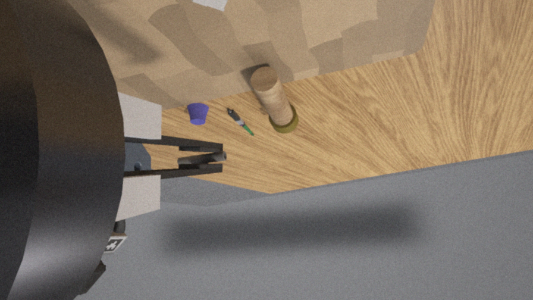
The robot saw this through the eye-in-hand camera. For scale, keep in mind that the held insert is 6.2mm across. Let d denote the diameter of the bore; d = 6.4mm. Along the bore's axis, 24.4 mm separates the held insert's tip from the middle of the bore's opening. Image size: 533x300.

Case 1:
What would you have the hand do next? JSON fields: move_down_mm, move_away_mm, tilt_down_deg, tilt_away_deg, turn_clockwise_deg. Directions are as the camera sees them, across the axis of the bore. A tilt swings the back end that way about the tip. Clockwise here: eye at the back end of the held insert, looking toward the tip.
{"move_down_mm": 3.9, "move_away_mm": -9.1, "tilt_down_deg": 8, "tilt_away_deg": 0, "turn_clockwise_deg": 0}
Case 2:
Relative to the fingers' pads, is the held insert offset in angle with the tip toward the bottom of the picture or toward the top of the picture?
Down
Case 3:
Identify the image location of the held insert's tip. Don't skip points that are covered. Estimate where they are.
(179, 162)
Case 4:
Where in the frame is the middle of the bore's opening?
(138, 167)
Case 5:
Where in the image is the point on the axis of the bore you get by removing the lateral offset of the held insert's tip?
(172, 168)
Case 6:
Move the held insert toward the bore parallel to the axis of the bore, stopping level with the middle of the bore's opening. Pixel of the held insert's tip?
(147, 161)
